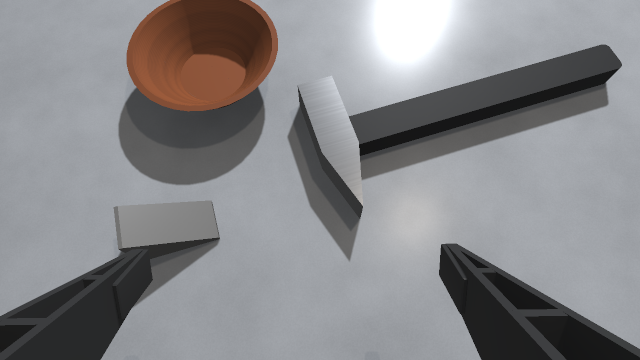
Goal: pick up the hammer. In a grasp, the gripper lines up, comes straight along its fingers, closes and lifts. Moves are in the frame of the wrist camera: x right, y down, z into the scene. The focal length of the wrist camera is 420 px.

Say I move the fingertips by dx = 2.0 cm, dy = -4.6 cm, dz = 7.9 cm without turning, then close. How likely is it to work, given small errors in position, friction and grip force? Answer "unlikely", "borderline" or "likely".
borderline

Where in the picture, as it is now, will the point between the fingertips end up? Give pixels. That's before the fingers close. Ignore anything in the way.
(341, 147)

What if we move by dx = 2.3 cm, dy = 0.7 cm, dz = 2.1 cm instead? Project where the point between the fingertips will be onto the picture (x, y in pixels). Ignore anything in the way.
(355, 270)

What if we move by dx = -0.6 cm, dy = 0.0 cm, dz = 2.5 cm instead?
(283, 250)

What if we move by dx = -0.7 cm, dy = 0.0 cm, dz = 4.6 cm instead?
(284, 242)

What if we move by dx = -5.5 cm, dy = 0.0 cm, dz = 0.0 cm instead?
(136, 262)

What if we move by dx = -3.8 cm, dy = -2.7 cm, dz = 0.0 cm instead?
(185, 183)

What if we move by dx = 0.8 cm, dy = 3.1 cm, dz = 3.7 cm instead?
(318, 316)
